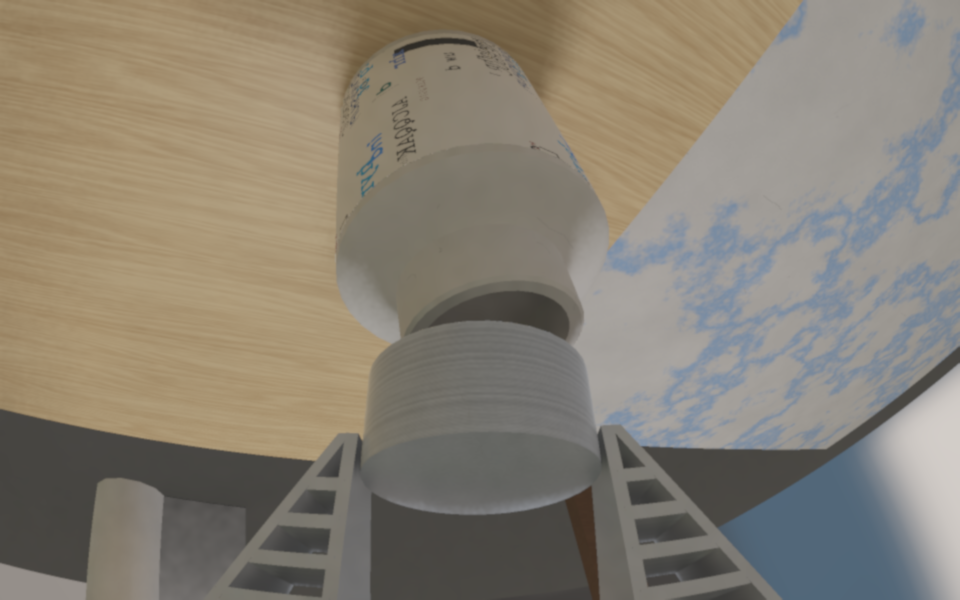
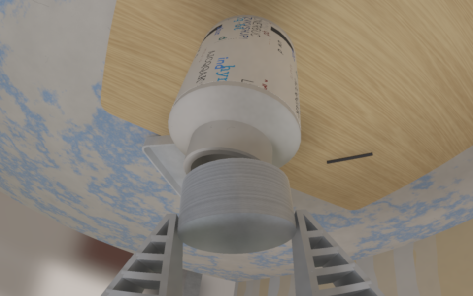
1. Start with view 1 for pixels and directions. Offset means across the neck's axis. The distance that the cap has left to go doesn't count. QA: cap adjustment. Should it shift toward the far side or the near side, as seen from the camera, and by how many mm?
Near side, 2 mm

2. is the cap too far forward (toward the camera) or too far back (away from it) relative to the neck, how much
too far back, 2 mm

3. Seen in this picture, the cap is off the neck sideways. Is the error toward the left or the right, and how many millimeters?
Toward the left, 6 mm

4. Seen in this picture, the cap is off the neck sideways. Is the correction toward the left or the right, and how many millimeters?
Toward the right, 6 mm

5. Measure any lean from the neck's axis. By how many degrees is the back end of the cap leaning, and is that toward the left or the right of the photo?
9°, toward the left.
